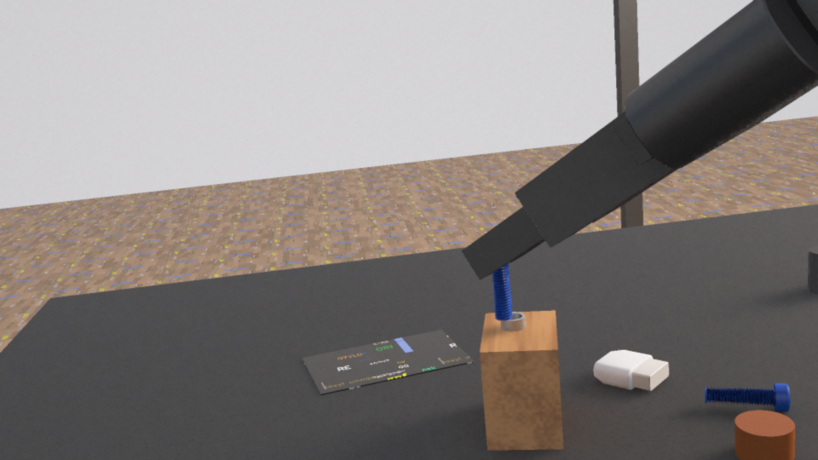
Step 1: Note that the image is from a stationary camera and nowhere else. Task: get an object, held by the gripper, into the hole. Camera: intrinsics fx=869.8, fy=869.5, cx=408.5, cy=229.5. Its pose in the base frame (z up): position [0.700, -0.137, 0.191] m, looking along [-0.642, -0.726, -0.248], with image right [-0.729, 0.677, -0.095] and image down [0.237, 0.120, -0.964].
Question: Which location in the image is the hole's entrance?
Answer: [512, 316]

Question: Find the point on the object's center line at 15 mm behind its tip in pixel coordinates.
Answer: [501, 286]

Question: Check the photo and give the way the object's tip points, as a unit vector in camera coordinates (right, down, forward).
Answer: [0.09, 0.96, 0.25]

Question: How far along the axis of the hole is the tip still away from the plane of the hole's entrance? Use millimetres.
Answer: 2 mm

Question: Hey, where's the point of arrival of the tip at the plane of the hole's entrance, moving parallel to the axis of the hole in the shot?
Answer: [504, 322]

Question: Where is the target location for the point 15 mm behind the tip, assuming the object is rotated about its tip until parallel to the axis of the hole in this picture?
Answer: [501, 286]

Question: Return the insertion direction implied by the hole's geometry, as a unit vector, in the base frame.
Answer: [0.00, 0.00, -1.00]

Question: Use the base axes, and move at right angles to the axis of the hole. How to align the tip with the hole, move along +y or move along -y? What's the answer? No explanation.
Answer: -y

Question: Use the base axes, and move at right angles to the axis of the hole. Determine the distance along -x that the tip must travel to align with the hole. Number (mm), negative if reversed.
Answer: 8

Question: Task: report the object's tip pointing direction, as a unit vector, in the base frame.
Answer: [0.00, 0.00, -1.00]

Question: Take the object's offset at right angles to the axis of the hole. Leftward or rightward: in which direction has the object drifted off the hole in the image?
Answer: Leftward

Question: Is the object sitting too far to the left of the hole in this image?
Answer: Yes

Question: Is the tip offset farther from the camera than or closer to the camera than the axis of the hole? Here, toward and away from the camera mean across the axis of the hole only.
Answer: closer
